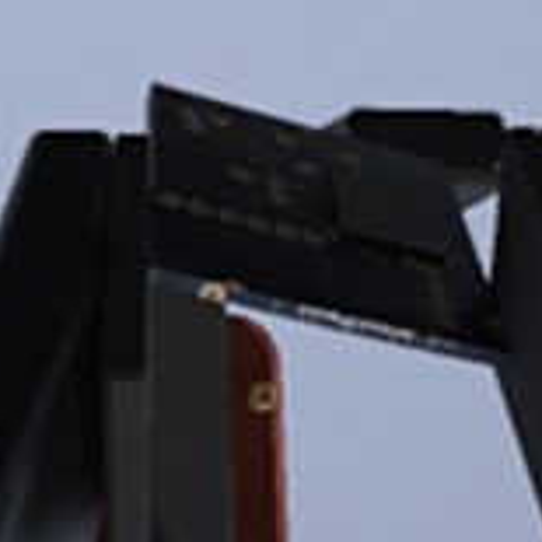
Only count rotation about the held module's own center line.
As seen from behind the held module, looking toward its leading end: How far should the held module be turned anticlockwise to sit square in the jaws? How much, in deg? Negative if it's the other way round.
18

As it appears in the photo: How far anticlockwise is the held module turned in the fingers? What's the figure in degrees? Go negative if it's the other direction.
-18

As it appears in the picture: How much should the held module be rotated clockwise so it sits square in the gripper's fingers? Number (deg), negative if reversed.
-18

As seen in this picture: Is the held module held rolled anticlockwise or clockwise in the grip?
Clockwise
